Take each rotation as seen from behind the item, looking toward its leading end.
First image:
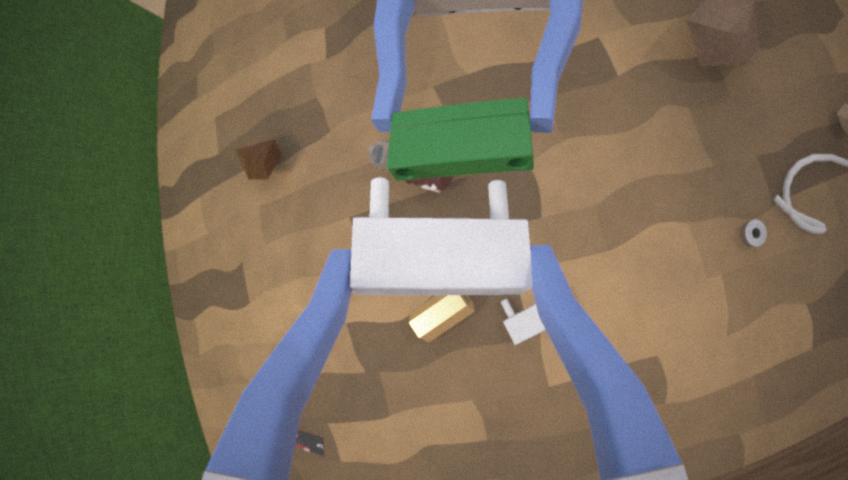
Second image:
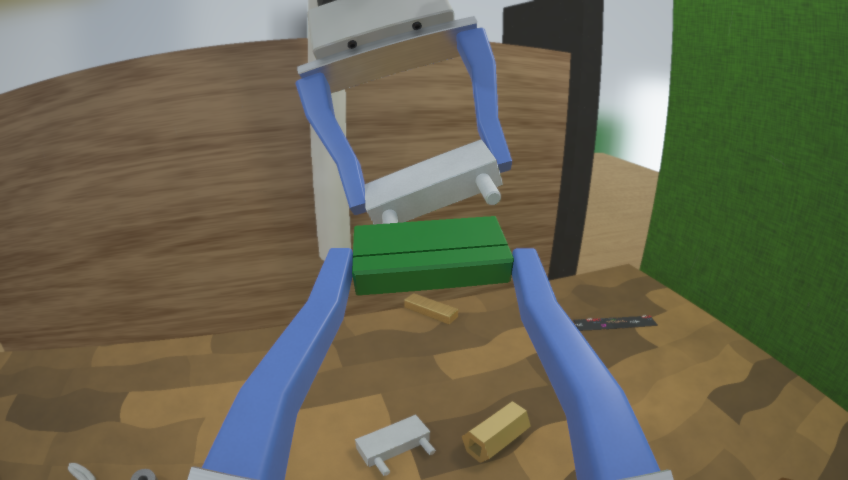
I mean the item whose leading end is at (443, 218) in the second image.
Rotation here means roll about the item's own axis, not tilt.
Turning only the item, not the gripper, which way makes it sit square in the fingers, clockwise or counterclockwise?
Counterclockwise
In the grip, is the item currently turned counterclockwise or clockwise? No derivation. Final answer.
Clockwise
